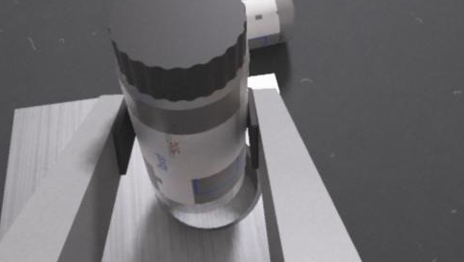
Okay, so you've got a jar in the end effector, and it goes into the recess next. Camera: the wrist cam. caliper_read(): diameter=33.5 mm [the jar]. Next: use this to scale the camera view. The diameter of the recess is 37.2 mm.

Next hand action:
Shift the jar 4 mm right and 2 mm to the far side. Then guide it straight in.
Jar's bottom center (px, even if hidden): [197, 170]
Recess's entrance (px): [208, 177]
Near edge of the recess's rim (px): [214, 225]
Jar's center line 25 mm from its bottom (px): [192, 134]
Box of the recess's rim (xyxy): [158, 134, 258, 225]
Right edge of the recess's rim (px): [257, 171]
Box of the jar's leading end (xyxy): [156, 134, 239, 210]
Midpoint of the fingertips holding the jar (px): [190, 109]
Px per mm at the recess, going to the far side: 2.4
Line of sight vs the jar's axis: 27°
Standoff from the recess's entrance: 10 mm
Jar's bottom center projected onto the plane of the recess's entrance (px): [199, 183]
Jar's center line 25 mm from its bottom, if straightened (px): [192, 133]
